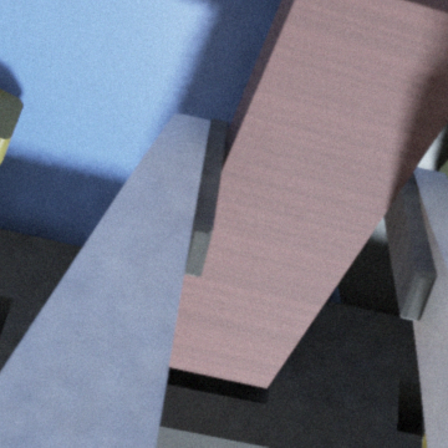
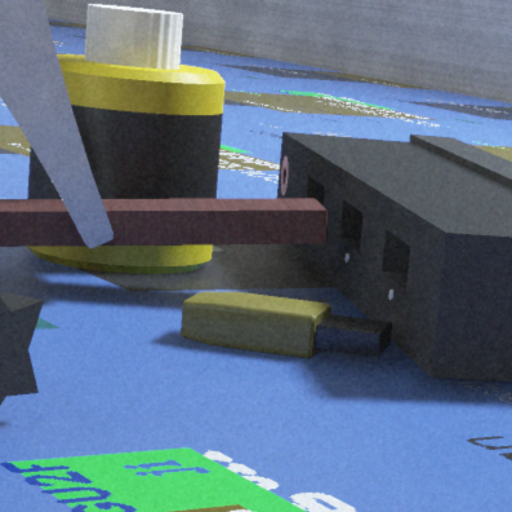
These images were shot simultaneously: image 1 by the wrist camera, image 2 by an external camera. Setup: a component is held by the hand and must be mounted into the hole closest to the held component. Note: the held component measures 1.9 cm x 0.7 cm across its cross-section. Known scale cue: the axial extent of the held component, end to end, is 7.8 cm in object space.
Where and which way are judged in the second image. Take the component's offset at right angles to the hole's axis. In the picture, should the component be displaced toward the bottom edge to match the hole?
Yes

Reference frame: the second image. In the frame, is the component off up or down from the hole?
up

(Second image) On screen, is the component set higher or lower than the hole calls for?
higher

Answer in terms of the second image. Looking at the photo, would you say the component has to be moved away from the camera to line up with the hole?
Yes

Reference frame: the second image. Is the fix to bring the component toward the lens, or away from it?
Away from the lens, 1 mm.

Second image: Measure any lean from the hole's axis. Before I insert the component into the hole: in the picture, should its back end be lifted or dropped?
Lifted

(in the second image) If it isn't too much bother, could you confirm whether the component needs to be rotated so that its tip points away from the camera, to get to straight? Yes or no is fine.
Yes
